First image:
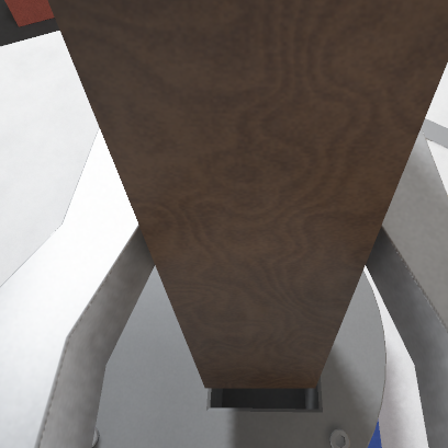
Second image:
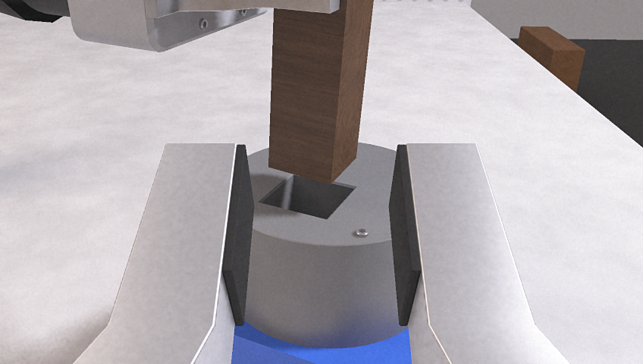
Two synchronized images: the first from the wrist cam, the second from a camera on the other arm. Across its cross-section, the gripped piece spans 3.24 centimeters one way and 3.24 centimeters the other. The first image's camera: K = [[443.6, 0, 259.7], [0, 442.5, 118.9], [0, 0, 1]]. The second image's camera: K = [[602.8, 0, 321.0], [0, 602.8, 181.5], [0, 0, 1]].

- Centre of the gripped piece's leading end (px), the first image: (260, 329)
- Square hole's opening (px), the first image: (264, 347)
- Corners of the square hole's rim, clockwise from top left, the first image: (217, 295), (312, 296), (319, 408), (209, 407)
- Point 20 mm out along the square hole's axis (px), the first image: (265, 332)
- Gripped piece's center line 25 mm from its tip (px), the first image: (260, 300)
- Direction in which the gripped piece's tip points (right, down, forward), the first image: [0.00, 0.67, 0.74]
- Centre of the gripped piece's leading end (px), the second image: (313, 162)
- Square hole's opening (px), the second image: (308, 194)
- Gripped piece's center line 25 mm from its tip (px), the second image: (316, 115)
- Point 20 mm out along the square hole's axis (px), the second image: (309, 157)
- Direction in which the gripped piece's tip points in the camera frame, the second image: [-0.07, 0.88, 0.48]
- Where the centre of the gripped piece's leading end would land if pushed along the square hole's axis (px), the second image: (313, 193)
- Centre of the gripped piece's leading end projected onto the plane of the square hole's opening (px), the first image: (260, 342)

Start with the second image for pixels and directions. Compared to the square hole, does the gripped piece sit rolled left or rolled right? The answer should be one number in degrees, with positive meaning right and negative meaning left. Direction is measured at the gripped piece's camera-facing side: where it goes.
1

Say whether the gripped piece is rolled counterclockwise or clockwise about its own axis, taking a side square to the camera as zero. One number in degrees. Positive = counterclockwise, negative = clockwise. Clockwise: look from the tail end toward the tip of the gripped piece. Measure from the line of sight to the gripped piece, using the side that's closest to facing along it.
-23

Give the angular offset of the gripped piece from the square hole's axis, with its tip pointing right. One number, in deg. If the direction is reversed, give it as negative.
-3

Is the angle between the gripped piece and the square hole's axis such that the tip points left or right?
Left

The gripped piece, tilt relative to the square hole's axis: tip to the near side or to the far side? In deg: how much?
1° to the far side

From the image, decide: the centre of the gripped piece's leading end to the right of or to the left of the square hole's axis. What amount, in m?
0.0021 m right

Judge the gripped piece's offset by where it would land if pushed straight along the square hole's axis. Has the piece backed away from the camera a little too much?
Yes
